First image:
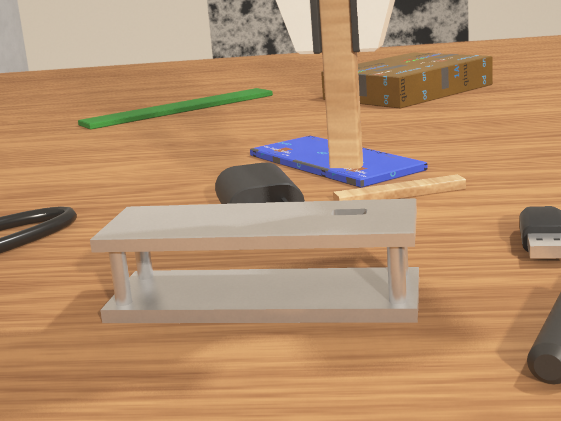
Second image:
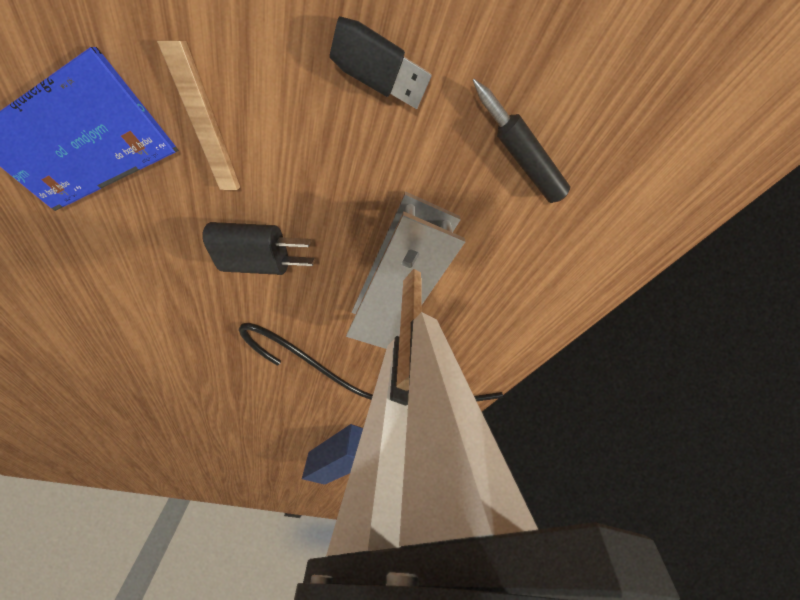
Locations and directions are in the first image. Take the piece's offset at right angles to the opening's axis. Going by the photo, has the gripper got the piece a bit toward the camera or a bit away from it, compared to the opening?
A bit toward the camera, 1.2 mm.
